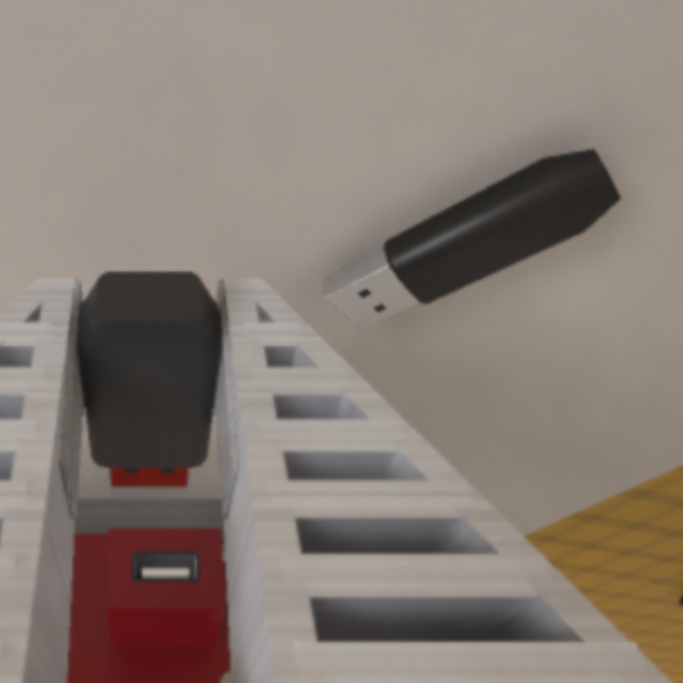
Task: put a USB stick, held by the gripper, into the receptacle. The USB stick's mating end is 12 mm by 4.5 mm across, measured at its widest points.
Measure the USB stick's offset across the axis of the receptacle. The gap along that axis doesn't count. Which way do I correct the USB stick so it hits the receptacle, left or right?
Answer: right
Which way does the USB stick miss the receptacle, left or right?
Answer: left
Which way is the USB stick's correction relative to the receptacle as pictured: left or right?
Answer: Right
